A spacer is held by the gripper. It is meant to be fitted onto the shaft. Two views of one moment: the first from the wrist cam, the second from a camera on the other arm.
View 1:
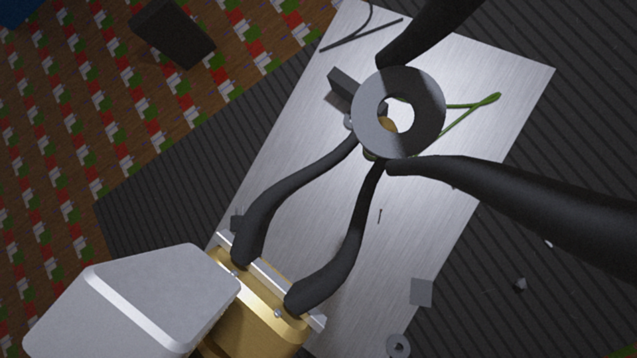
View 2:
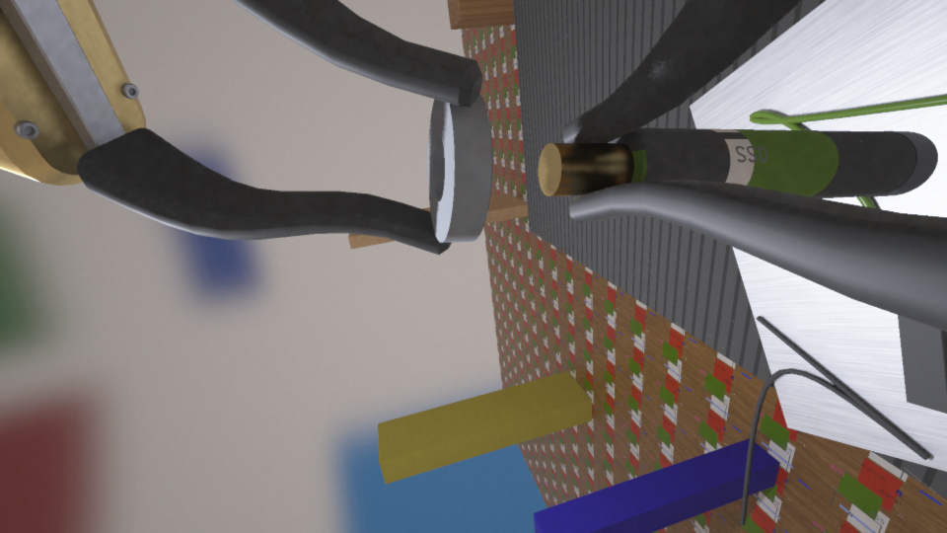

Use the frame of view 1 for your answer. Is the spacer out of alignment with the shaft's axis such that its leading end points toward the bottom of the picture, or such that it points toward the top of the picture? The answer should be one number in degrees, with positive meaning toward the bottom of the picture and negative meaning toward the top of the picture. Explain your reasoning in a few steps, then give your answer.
Leading end at (394, 116)
10 mm back along its center line: (398, 111)
If it were straight, that would be at (397, 110)
The difference has a component of 0.6 px toward the bottom of the picture
At about 2.63 px/mm, that's 0.6 / 2.63 = 0.2 mm
Its back end leans asin(0.2 / 10) = 1° that way, so its leading end points toward the top of the picture
=> -1
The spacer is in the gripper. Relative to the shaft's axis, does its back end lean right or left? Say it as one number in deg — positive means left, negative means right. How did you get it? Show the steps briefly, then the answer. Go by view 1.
Leading end at (394, 116)
10 mm back along its center line: (398, 111)
If it were straight, that would be at (397, 110)
The difference has a component of 0.8 px right
At about 2.72 px/mm, that's 0.8 / 2.72 = 0.3 mm
Its back end leans asin(0.3 / 10) = 2° that way, so its leading end points left
=> -2
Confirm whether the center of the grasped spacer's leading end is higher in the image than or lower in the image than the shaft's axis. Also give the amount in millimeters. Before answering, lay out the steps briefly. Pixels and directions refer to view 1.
Leading end at (394, 116), shaft at (382, 129)
Gap along the axis ≈ 19.5 mm
Pushed straight on, it lands at (389, 124)
Its miss has a component of 4.5 px toward the top of the picture
Scale that way ≈ 2.03 px/mm
Offset = 4.5 / 2.03 = 2.2 mm
=> higher, 2.2 mm
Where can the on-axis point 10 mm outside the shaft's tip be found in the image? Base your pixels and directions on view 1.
(384, 126)
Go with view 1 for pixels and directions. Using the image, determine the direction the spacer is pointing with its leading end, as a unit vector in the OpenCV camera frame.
[0.14, -0.04, 0.99]
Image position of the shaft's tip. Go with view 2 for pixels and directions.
(549, 170)
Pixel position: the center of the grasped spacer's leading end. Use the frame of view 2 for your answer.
(471, 169)
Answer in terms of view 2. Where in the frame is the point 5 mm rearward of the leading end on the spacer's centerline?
(451, 169)
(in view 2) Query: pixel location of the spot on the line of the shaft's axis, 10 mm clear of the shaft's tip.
(512, 170)
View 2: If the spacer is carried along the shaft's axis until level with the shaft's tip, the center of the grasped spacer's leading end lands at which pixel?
(542, 168)
